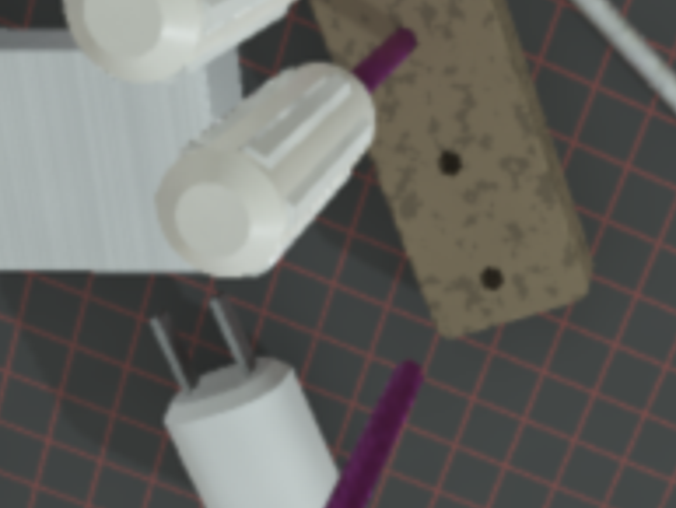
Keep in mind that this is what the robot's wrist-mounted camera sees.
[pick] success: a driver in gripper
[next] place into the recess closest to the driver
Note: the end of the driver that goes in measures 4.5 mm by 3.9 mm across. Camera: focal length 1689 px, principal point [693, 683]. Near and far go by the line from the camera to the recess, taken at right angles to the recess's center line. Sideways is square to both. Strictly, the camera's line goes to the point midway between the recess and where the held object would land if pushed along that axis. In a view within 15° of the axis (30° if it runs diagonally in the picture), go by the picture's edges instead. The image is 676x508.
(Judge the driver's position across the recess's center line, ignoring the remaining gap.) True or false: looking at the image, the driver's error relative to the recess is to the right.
False
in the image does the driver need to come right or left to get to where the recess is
right
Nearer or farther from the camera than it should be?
nearer
